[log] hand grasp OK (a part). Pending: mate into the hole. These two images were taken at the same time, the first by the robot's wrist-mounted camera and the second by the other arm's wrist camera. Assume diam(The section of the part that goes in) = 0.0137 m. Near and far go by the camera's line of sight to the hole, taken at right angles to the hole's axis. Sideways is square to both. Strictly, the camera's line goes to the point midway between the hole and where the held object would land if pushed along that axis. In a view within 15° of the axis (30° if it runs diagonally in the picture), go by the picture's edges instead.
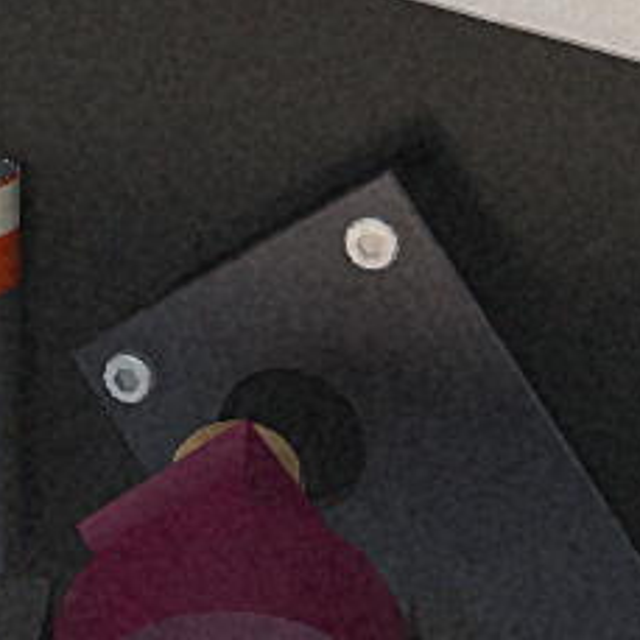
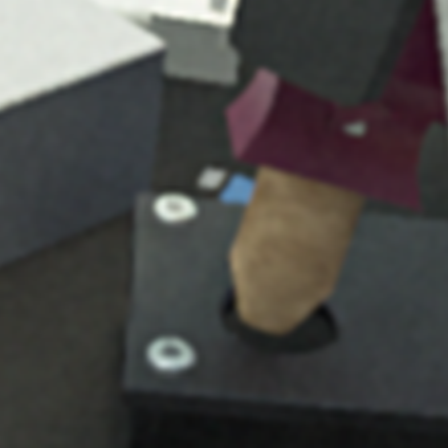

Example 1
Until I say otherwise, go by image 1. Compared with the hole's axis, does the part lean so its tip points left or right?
left

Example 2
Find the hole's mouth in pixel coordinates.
(291,441)

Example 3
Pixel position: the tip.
(236,449)

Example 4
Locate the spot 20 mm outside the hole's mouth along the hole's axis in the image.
(229,533)

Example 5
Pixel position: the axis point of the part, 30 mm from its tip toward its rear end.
(231,611)

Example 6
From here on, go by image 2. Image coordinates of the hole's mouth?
(281,315)

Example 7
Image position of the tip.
(265,320)

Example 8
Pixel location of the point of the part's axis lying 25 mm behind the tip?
(327,140)

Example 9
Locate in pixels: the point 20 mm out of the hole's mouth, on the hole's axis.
(303,186)

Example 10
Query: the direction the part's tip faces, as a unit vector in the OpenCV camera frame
[-0.26, 0.92, 0.29]

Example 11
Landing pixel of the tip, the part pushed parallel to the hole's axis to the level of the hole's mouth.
(262,335)

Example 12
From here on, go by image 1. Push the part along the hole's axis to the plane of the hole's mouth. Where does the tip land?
(243,439)
